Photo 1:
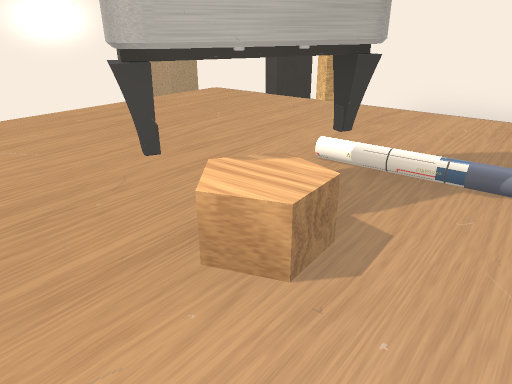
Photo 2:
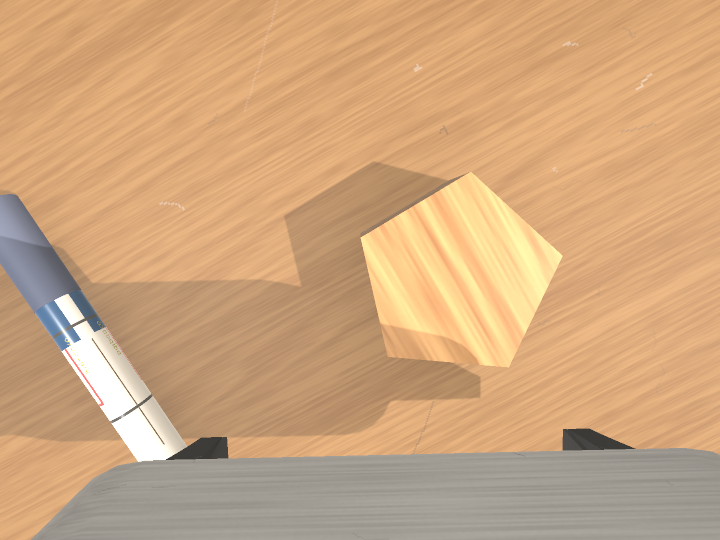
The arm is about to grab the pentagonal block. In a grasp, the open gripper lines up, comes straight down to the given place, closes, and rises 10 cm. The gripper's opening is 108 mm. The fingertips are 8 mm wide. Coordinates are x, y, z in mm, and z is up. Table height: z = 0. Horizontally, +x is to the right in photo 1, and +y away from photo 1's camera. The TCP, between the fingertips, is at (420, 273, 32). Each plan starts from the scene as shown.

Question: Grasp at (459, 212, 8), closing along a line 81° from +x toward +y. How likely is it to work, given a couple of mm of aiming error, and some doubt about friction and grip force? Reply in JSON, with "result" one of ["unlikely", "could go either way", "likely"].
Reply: {"result": "unlikely"}

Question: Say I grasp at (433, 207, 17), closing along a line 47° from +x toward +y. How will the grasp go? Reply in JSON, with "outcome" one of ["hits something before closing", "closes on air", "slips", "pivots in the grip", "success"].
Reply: {"outcome": "success"}

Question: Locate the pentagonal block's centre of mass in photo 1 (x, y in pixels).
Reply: (263, 208)

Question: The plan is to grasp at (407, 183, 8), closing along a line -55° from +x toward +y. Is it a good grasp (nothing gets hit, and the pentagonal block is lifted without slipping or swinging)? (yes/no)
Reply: no

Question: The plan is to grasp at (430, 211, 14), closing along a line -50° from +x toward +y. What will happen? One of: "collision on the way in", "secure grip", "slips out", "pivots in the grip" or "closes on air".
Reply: secure grip

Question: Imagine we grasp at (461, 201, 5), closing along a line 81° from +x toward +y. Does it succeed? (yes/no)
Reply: no

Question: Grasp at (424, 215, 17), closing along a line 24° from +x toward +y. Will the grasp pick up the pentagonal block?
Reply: Yes.

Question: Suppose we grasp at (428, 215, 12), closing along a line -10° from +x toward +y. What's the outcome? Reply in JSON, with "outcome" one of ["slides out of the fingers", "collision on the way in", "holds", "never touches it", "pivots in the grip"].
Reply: {"outcome": "holds"}

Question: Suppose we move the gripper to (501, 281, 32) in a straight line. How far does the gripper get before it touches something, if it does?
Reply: All the way

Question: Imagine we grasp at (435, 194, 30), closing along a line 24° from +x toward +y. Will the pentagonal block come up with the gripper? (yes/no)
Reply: no

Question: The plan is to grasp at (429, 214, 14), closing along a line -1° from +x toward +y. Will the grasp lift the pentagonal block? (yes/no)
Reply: yes

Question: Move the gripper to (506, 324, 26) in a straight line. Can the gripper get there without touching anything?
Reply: Yes
